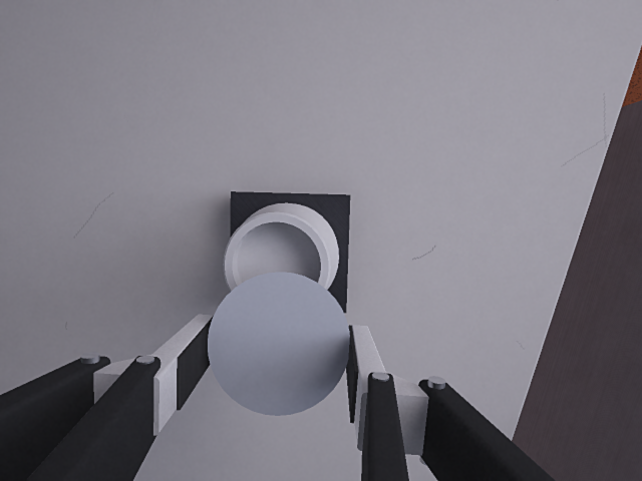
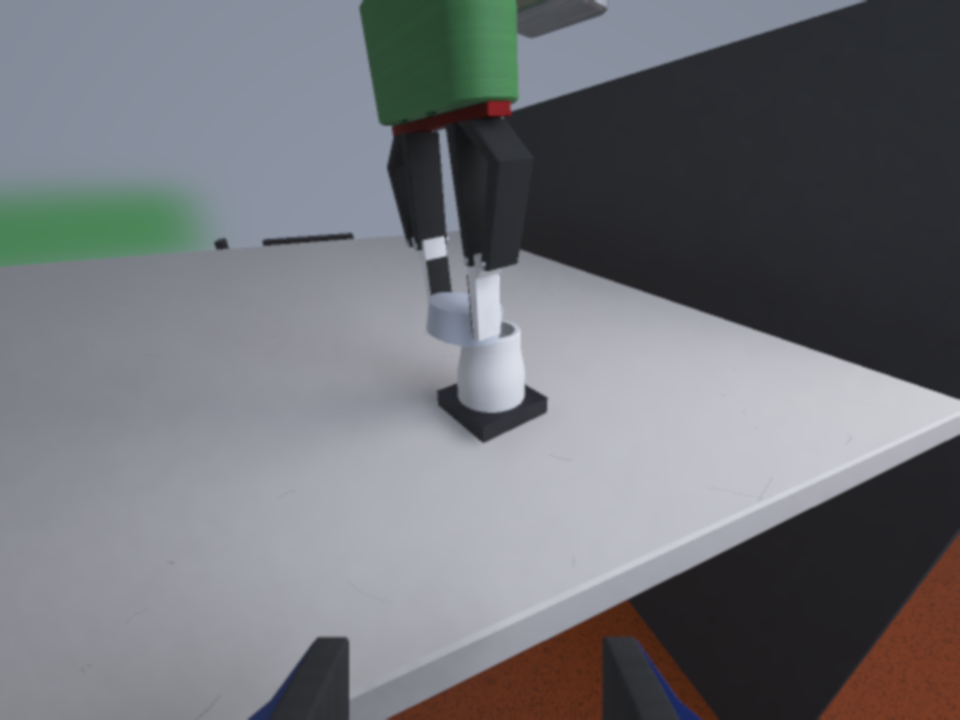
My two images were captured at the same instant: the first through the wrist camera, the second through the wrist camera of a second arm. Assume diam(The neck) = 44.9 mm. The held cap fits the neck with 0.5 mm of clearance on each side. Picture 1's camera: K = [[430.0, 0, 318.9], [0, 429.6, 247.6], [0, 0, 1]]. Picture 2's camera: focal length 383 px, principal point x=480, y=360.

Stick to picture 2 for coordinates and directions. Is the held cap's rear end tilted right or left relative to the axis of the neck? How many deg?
right, 9°
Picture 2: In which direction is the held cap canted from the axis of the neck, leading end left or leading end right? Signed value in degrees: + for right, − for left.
-9
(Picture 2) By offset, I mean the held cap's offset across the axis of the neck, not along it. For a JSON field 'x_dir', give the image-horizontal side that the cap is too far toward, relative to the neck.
left
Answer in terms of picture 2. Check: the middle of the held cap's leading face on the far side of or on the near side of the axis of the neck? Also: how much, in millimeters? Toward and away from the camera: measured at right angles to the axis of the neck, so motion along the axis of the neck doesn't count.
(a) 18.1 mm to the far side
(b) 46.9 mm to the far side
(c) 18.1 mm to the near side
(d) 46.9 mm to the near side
c
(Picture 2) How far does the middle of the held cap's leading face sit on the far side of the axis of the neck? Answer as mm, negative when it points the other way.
-18.1
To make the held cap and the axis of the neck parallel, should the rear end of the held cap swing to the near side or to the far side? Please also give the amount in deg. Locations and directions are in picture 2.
near side, 1°
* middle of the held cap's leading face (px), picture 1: x=281, y=334
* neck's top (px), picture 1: x=276, y=266
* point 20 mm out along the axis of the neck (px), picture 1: x=269, y=273
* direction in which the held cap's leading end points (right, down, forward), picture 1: [-0.06, 0.05, 1.00]
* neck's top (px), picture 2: x=490, y=329
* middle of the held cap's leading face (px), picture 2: x=462, y=331
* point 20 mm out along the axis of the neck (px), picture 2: x=490, y=303
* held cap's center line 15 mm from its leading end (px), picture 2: x=465, y=311
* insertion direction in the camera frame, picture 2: [0.02, 0.90, 0.44]
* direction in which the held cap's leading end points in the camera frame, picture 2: [-0.14, 0.90, 0.42]
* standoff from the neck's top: 5.7 mm
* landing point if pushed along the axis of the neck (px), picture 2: x=462, y=339
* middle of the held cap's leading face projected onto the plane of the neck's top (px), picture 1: x=282, y=330
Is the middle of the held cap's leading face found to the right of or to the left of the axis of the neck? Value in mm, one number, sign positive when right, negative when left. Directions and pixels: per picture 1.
+2.4
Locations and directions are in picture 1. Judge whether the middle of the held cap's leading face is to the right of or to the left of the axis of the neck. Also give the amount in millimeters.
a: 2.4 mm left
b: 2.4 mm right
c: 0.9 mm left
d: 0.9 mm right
b
